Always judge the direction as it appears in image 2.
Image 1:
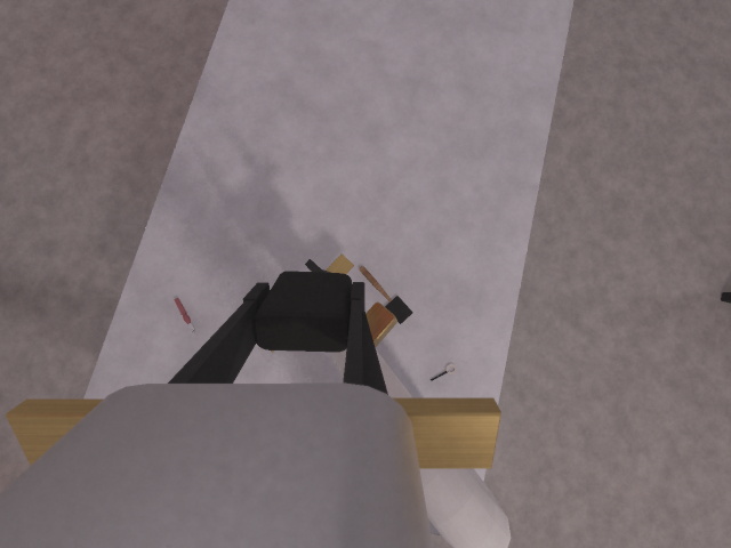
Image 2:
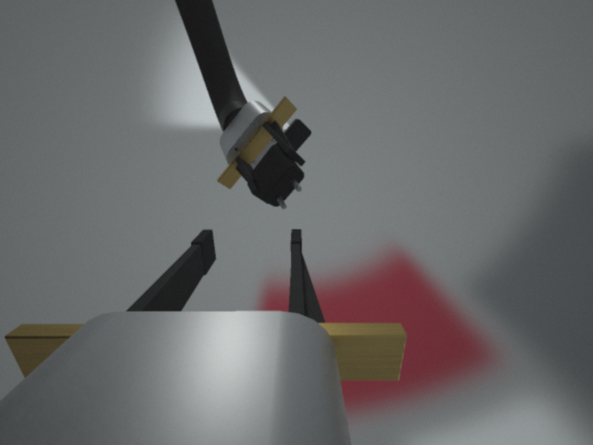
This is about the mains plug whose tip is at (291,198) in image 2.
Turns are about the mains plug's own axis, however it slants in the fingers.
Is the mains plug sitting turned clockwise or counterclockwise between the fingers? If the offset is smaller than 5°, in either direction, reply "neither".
neither

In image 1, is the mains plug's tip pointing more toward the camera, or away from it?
Away
